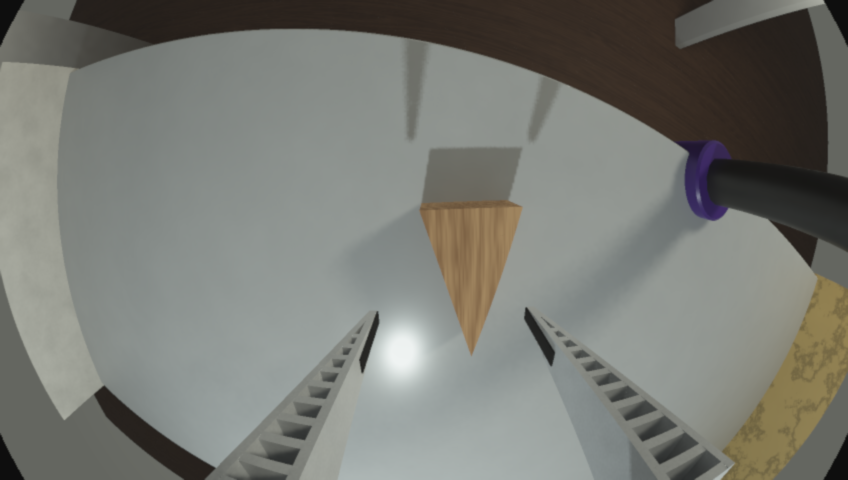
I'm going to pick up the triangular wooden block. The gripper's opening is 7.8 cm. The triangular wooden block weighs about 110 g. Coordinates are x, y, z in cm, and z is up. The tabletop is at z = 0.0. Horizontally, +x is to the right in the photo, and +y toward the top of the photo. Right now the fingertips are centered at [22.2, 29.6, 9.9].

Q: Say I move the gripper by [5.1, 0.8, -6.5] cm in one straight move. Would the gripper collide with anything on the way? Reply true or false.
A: true
